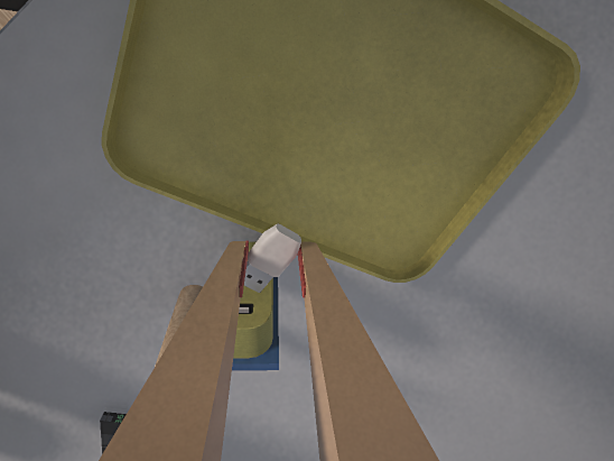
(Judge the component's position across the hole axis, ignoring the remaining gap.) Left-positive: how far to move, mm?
5 mm
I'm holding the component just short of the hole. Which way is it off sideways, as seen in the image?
Right.
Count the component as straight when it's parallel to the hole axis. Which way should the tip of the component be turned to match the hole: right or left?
Right
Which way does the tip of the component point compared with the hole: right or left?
Left
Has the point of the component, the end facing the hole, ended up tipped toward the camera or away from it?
Away from it
